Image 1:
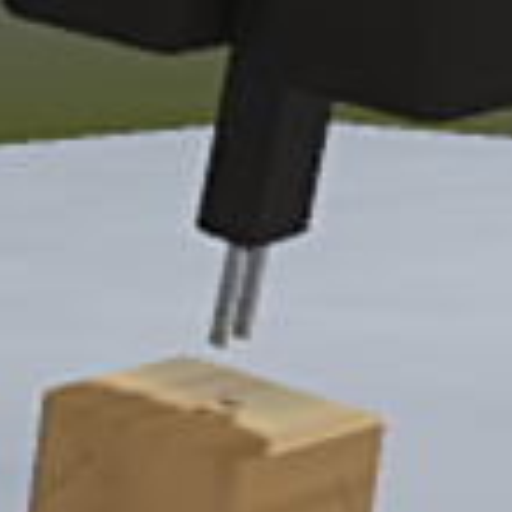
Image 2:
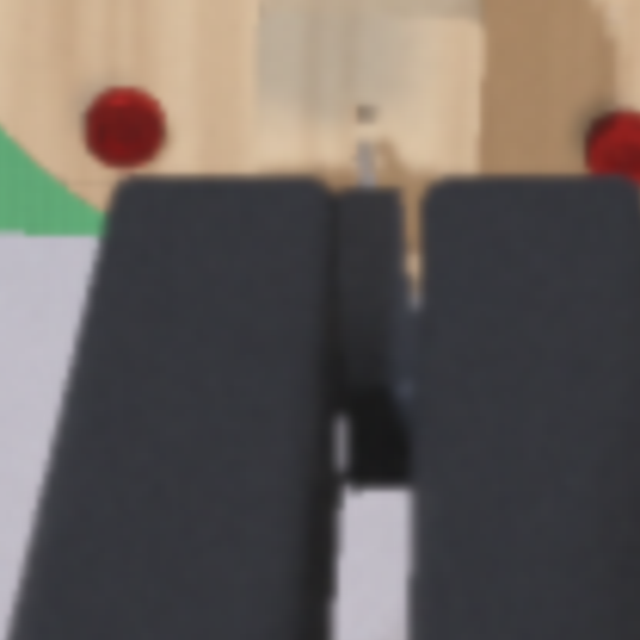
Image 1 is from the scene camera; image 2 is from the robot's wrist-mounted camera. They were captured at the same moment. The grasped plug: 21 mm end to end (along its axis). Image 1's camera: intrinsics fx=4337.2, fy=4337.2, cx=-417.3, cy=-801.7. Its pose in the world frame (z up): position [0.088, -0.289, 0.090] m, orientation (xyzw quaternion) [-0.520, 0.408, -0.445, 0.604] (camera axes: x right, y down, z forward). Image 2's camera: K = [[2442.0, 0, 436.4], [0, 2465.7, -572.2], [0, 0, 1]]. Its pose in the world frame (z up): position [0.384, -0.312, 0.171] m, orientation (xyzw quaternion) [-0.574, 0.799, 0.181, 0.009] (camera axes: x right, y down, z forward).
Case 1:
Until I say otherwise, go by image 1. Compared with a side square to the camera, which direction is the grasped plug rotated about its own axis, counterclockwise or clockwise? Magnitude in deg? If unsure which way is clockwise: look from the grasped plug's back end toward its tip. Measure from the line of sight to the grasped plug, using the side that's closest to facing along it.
Can't tell exactly from this view: probably between 40° clockwise and 6° clockwise. I'd look again from closer, or from another side.
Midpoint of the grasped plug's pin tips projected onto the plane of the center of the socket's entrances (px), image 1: (220, 405)
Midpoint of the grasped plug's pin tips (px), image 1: (229, 340)
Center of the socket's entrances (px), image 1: (215, 406)
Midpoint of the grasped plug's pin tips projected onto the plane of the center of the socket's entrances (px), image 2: (367, 128)
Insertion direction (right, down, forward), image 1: [-0.13, 0.99, 0.01]

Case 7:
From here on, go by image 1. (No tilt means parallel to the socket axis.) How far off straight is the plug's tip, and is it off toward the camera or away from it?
4°, away from the camera

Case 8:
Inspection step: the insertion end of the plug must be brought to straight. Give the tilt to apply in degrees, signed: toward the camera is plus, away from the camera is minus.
4°
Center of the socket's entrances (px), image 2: (366, 135)
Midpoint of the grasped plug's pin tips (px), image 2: (364, 164)
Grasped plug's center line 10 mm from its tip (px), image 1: (265, 157)
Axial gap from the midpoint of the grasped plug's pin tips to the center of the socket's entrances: 3 mm

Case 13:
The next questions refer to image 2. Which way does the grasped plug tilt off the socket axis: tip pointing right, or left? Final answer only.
Left

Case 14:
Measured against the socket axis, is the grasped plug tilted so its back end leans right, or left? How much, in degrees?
Right, 5°
